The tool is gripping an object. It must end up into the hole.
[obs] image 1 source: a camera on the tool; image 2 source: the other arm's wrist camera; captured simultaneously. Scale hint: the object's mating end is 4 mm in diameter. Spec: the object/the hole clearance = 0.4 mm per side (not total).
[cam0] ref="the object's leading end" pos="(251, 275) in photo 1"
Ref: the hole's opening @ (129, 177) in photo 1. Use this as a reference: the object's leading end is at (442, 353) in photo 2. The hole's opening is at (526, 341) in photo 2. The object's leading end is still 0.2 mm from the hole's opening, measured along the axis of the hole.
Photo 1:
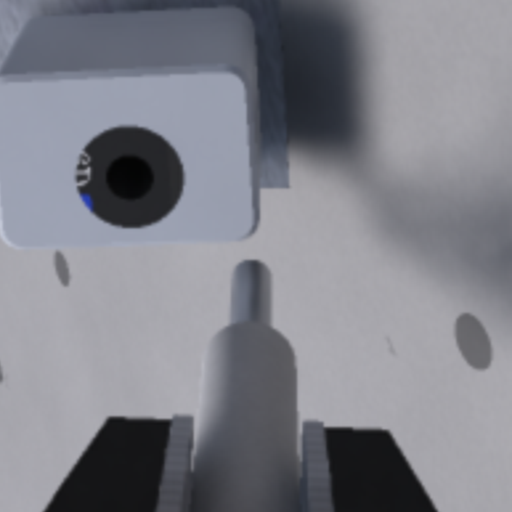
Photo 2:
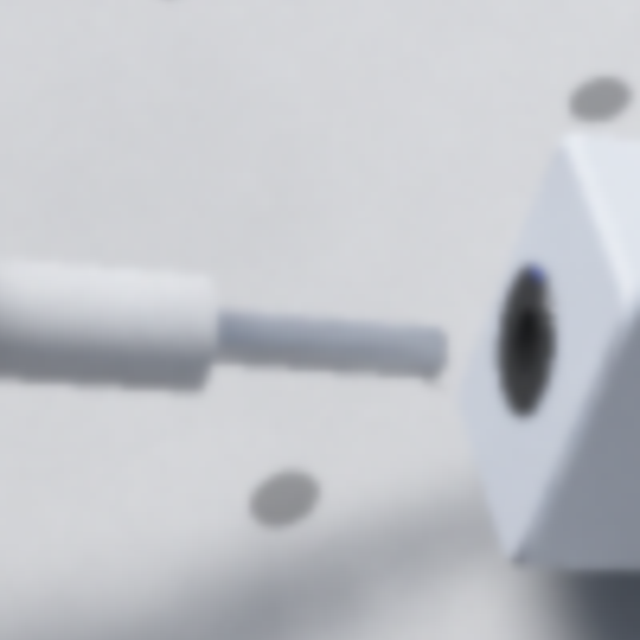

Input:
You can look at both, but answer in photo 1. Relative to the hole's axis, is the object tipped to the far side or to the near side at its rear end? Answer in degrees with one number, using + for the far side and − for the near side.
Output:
0

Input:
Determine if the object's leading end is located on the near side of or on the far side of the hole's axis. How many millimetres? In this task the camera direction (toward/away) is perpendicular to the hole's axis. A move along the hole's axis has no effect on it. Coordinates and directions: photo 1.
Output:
9 mm to the far side

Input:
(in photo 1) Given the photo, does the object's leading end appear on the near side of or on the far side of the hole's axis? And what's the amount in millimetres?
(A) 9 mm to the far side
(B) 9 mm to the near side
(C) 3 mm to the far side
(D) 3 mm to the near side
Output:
A
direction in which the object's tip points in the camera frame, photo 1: [0.06, -0.24, 0.97]
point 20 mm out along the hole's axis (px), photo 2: (243, 320)
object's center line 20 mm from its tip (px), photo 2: (171, 332)
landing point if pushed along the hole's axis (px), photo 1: (251, 274)
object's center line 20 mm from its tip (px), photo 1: (248, 375)

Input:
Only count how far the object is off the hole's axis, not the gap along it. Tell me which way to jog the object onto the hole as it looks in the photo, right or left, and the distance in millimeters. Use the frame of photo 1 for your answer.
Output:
Left, 13 millimeters

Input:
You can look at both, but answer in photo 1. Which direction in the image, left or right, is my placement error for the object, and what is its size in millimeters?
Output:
Right, 13 mm
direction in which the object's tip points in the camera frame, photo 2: [0.86, 0.07, 0.50]
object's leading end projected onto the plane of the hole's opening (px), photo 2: (444, 353)
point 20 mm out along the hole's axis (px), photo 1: (109, 263)

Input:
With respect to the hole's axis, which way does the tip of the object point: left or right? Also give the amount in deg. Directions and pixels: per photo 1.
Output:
0°
